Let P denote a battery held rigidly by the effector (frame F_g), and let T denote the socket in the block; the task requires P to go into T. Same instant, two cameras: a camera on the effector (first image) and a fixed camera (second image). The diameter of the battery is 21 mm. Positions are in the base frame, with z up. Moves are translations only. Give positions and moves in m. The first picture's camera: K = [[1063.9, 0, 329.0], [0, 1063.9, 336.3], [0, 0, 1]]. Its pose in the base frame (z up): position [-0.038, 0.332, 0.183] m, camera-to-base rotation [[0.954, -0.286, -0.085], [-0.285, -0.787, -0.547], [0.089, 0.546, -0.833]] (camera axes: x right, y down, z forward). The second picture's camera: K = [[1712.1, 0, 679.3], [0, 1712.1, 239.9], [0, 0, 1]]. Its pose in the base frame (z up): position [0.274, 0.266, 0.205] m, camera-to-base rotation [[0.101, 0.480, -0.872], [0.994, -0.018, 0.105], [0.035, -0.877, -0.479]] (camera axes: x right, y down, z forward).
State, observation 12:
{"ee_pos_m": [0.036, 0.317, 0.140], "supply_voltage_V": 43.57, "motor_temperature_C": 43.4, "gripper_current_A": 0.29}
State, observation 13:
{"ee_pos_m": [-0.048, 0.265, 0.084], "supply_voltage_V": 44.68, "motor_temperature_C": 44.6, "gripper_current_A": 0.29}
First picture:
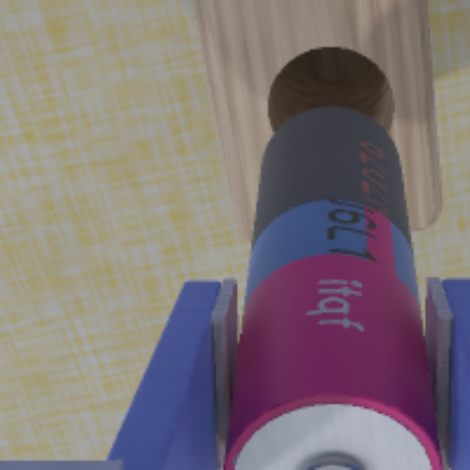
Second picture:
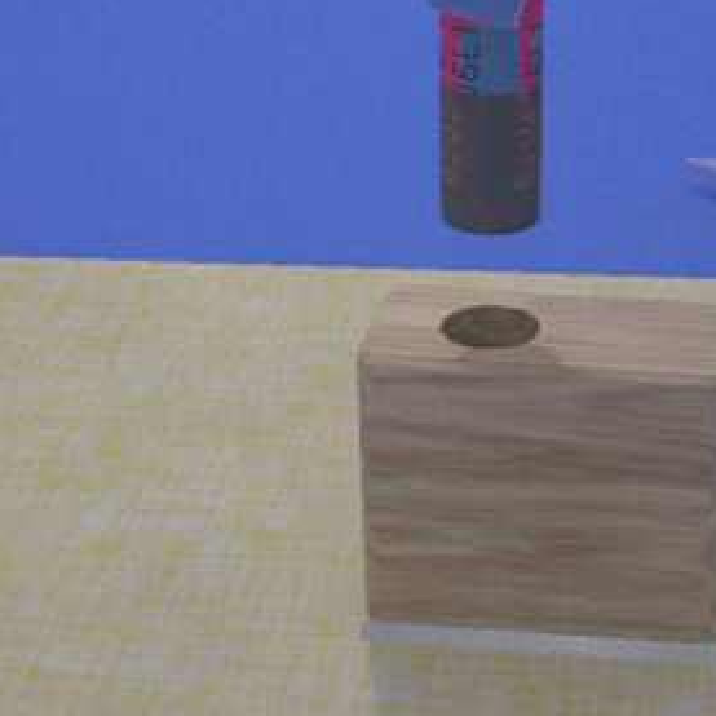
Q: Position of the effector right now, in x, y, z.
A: [-0.048, 0.265, 0.084]

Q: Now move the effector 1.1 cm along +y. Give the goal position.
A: [-0.048, 0.276, 0.084]
